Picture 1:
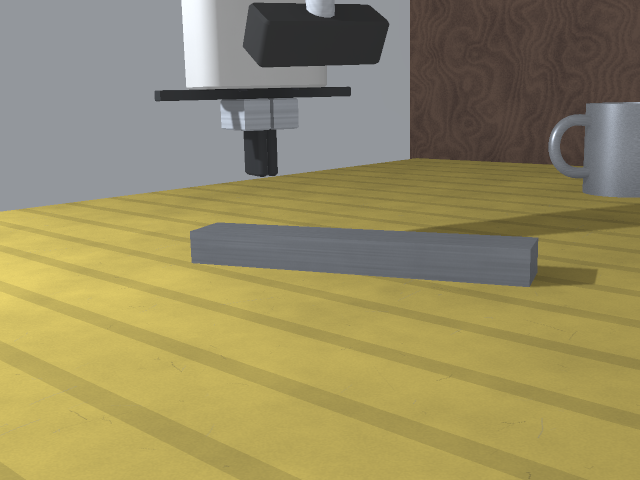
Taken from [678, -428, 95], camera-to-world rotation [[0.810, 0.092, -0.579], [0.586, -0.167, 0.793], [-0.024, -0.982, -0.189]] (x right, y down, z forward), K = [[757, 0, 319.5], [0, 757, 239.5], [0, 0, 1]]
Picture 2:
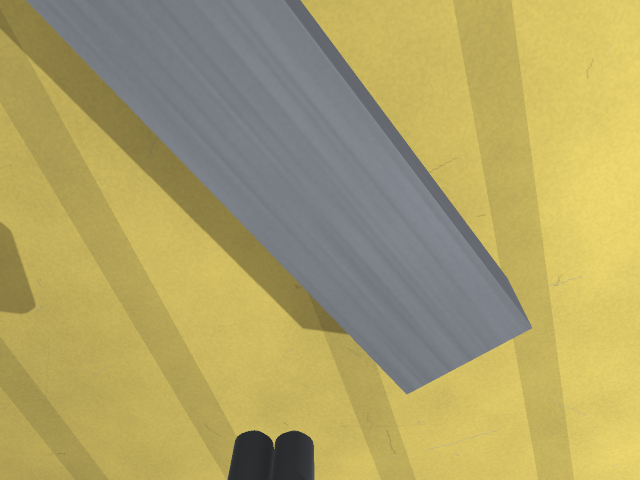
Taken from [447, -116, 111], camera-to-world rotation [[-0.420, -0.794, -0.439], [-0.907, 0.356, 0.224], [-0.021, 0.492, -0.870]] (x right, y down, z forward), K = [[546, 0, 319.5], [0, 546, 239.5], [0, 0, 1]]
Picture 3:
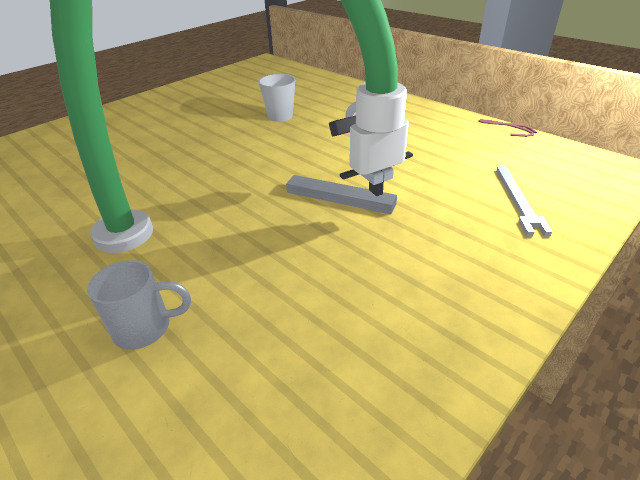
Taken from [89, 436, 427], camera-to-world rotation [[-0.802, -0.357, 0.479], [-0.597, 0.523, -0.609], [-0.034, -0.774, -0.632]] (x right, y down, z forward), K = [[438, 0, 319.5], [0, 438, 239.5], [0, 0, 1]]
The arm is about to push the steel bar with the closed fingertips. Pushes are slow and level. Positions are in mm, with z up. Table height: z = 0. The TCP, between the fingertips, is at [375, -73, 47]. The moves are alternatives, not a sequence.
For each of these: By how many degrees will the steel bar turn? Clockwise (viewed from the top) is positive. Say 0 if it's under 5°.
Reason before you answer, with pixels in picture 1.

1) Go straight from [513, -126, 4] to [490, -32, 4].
Center of mass: [355, 251]
Path: [418, 290] to [462, 249]
Looking along the push, its line passes 50 mm right of the center of mass.
Pushing on the right turns it counterclockwise.
Answer: -37

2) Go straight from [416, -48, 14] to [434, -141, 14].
Center of mass: [355, 251]
Path: [340, 226] to [266, 257]
Looking along the push, its line passes 28 mm right of the center of mass.
Pushing on the right turns it counterclockwise.
Answer: -41

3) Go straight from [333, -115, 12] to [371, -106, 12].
Center of mass: [355, 251]
Path: [167, 235] to [222, 238]
The line of the push goes through the center of mass.
That leaves almost no lever to turn it.
Answer: 0

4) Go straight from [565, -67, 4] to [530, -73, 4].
Center of mass: [355, 251]
Path: [571, 277] to [498, 271]
The line of the push goes through the center of mass.
That leaves almost no lever to turn it.
Answer: 0

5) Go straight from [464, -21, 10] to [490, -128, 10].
Center of mass: [355, 251]
Path: [430, 233] to [373, 273]
Looking along the push, its line passes 27 mm left of the center of mass.
Pushing on the left turns it clockwise.
Answer: 41

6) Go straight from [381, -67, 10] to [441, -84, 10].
Center of mass: [355, 251]
Path: [276, 232] to [342, 246]
The line of the push goes through the center of mass.
The fingertip meets that side 61° from head-on, so it slides along it, and the force ends up right of the center of mass.
That turns it counterclockwise.
Answer: -12
